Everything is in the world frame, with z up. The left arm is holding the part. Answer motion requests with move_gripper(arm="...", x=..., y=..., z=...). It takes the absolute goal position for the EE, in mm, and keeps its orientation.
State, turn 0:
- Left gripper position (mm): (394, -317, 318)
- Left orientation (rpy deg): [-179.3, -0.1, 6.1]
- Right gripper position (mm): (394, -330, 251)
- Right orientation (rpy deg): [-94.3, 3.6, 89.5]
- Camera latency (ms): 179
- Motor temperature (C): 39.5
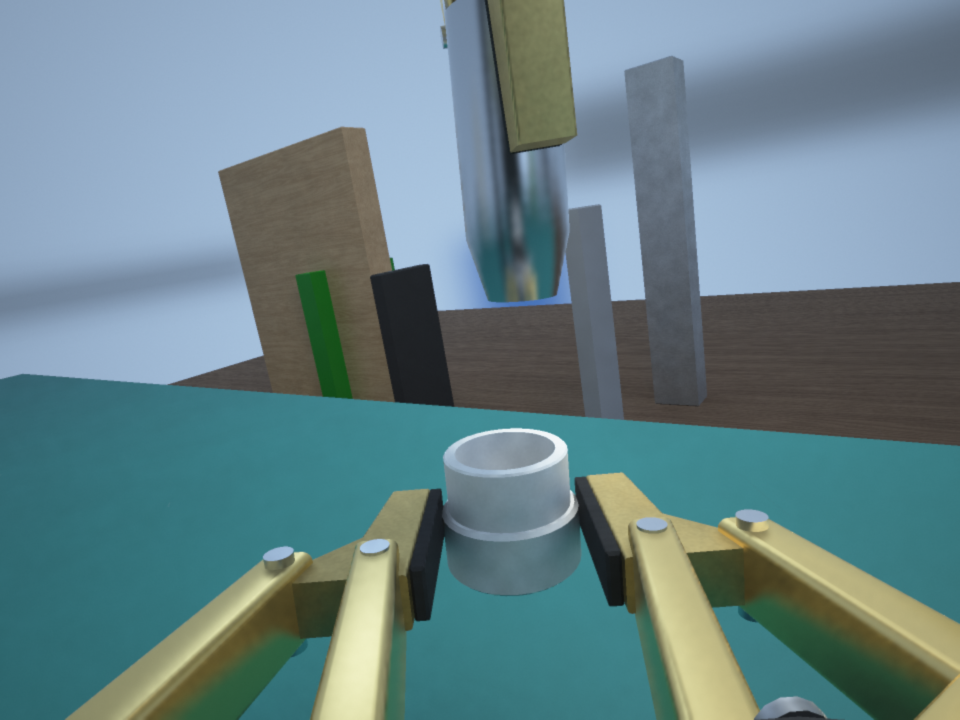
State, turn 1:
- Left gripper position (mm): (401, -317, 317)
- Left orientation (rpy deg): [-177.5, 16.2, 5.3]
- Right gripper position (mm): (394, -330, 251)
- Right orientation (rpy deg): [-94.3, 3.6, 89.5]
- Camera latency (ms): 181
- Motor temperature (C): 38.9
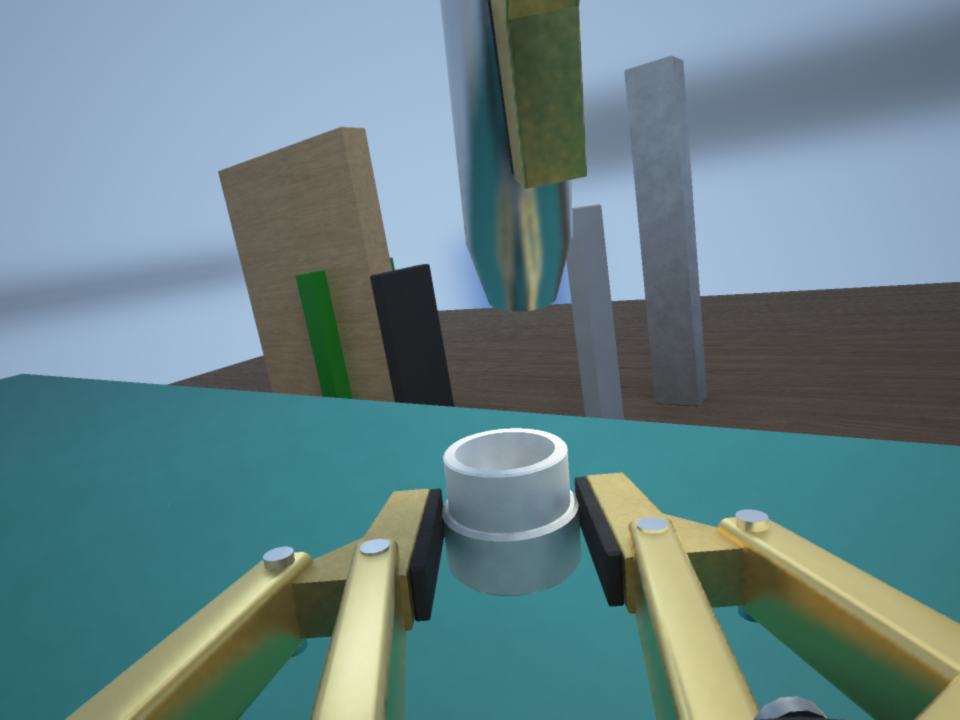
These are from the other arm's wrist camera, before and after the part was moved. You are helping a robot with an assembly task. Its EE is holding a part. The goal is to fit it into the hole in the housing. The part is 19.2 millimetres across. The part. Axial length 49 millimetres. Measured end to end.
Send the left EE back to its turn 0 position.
move_gripper(arm="left", x=394, y=-317, z=318)
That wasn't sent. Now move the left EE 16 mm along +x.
move_gripper(arm="left", x=417, y=-317, z=317)
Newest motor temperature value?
38.9 C
